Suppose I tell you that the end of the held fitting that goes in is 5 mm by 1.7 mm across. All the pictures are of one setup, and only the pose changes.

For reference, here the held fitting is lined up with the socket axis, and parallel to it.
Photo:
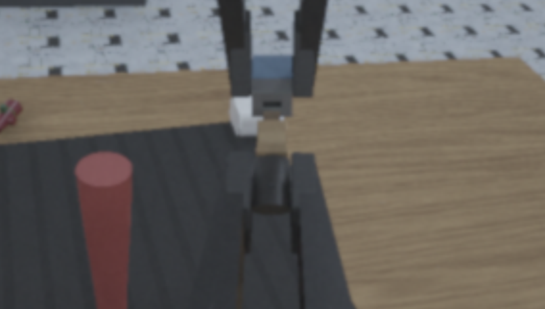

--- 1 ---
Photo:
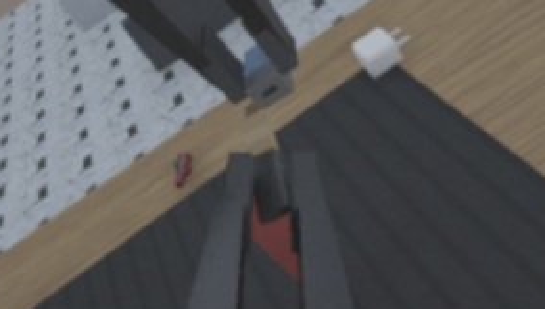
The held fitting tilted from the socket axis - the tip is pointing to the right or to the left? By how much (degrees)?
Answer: 6 deg left
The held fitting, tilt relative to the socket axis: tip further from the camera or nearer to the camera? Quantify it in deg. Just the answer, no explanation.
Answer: 4 deg nearer
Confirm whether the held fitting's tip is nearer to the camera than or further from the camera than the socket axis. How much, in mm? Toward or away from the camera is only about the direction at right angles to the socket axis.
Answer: 4.1 mm nearer
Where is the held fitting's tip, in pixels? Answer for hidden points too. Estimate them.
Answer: (252, 104)
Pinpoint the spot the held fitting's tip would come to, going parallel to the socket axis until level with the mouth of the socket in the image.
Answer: (251, 82)
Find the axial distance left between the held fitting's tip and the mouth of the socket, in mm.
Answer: 11.7

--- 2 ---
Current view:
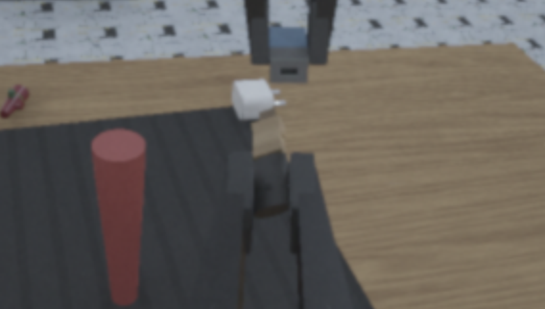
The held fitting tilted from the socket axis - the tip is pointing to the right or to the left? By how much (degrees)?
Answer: 1 deg left
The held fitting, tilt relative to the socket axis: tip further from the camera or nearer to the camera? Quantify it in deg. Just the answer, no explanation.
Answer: 1 deg nearer
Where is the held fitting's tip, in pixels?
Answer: (267, 111)
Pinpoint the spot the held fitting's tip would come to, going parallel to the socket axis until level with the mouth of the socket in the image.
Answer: (267, 72)
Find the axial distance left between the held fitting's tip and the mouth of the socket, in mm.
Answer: 23.3

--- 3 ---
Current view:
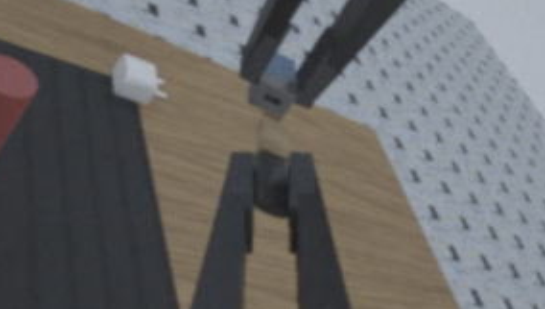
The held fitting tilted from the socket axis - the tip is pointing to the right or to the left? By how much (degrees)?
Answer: 0 deg
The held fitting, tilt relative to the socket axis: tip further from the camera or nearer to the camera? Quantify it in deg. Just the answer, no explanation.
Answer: 0 deg
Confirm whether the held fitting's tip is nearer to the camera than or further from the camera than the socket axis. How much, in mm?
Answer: 0.3 mm nearer
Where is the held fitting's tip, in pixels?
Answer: (271, 113)
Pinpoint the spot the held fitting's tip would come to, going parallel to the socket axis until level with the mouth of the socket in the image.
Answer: (272, 99)
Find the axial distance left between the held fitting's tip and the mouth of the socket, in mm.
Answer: 7.8

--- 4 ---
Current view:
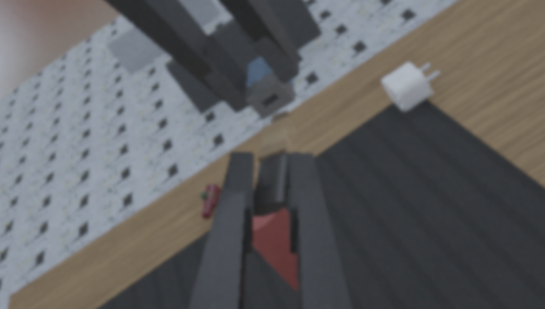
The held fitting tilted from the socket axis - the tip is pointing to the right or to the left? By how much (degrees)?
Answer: 3 deg right
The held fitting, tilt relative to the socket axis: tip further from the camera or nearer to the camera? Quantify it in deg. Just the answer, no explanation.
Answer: 0 deg
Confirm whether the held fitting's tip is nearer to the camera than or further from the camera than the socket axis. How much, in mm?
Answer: 1.7 mm nearer
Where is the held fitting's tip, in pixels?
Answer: (280, 114)
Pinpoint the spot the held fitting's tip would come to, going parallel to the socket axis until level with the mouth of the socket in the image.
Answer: (280, 96)
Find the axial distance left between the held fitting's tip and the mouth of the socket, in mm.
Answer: 10.3
